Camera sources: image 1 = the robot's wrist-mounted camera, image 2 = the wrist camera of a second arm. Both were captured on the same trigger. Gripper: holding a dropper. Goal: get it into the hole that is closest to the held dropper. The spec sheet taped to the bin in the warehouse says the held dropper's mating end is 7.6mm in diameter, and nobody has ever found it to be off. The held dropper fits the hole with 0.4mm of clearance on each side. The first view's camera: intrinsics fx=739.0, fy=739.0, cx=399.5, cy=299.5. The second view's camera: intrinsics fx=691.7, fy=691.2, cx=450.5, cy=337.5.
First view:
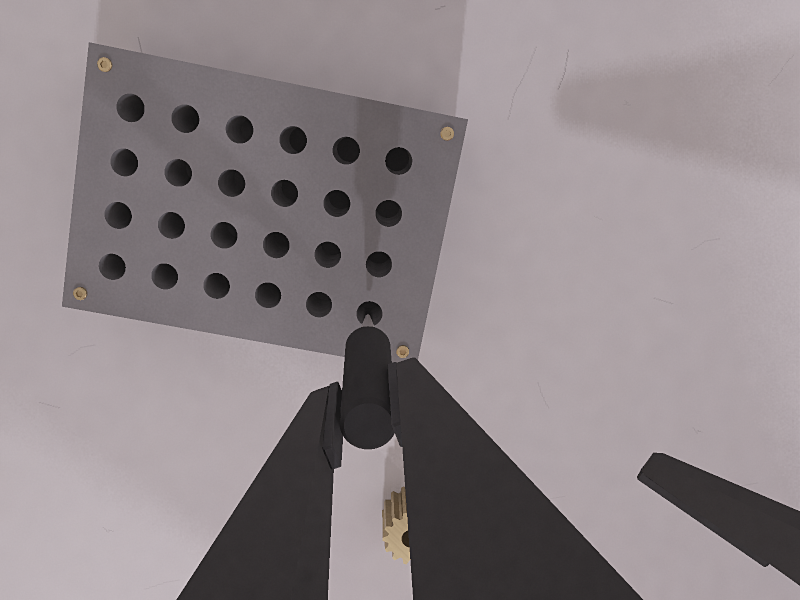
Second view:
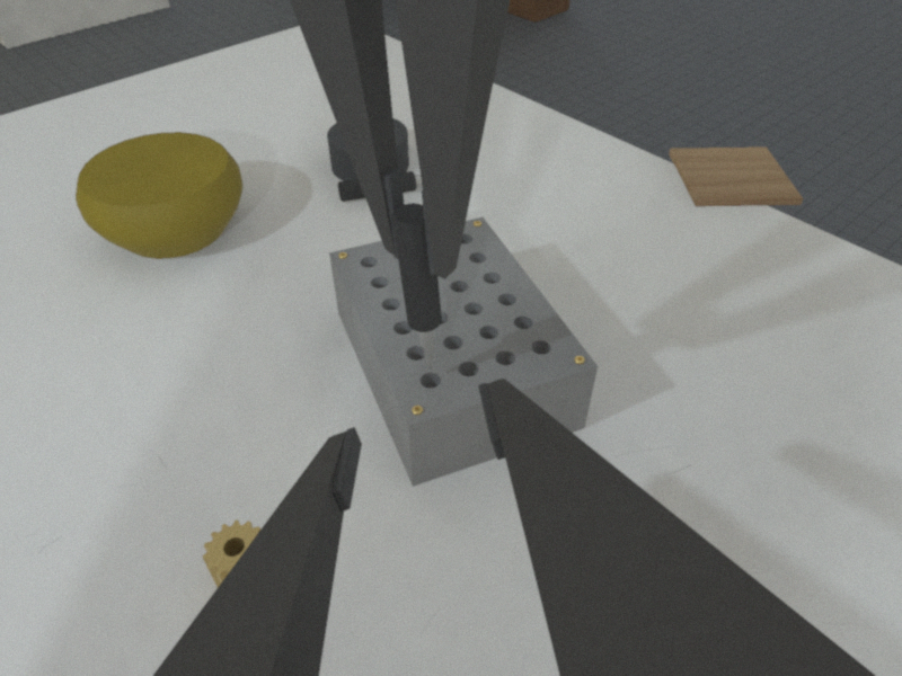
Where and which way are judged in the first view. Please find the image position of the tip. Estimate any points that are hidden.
(367, 316)

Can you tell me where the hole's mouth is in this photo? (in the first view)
(369, 313)

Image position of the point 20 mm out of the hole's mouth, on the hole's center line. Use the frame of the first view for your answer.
(368, 329)

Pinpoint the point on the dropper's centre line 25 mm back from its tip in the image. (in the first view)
(367, 344)

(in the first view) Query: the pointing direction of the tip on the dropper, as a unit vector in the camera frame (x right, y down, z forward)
[-0.04, -0.29, 0.96]

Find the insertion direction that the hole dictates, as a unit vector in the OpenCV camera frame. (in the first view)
[-0.03, -0.21, 0.98]

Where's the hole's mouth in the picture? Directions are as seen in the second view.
(430, 380)

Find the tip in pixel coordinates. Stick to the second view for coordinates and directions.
(430, 368)

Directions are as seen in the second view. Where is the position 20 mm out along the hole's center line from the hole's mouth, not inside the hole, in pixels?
(429, 344)

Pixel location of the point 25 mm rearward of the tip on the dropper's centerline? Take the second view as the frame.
(425, 324)

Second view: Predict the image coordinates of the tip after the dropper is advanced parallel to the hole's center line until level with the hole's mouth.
(431, 379)

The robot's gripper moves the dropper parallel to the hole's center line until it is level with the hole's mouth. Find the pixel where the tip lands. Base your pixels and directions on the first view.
(368, 312)

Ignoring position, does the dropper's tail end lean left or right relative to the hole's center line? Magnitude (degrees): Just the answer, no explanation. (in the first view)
1 degree right

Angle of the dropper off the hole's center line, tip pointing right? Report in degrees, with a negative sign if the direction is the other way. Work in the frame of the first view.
-1

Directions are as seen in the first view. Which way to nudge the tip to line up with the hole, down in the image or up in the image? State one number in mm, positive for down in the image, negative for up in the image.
0.6

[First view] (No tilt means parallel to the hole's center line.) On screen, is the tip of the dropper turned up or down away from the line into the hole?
up

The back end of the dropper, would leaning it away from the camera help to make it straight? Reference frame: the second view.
Yes
